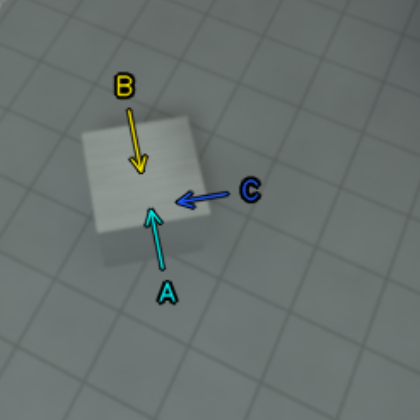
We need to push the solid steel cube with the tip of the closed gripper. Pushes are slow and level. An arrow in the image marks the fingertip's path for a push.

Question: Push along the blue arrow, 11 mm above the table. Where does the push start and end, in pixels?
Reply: From [227, 193] to [178, 202]

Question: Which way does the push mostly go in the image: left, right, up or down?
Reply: left

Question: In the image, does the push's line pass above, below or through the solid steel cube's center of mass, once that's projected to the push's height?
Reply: Through it

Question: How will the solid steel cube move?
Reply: It slides along with almost no turn.
